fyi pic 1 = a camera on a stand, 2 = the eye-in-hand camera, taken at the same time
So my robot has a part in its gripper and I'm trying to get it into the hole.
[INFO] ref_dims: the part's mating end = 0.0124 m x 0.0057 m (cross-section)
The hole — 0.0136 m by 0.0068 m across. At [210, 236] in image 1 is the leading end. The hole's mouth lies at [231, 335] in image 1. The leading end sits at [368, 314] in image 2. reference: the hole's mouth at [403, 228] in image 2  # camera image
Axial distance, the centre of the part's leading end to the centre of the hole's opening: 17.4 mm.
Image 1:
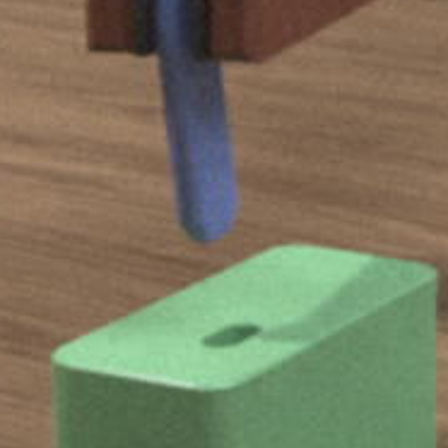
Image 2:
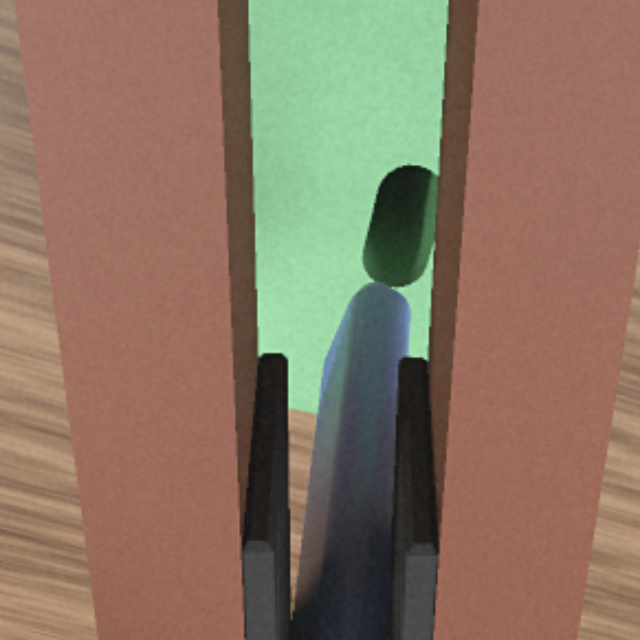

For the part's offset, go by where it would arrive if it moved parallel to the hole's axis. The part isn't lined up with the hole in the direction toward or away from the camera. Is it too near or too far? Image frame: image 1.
Too far

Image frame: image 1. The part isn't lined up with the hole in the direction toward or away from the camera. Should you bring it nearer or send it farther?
Nearer

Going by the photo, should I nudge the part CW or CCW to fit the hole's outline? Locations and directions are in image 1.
Nudge it 7° CCW.

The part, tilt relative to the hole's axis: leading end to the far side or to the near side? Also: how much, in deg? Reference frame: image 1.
4° to the far side
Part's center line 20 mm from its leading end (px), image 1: [197, 124]
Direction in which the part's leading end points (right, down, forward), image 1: [0.04, 0.93, 0.36]
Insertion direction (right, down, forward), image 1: [-0.04, 0.96, 0.27]
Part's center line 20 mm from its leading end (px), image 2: [355, 460]
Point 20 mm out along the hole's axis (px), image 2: [407, 333]
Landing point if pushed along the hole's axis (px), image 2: [368, 224]
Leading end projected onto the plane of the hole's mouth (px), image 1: [212, 333]

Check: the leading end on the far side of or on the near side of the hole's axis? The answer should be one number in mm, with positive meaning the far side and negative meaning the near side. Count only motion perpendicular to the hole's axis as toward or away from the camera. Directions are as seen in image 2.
-1

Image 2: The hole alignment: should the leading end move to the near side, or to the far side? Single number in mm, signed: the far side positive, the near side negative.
+1
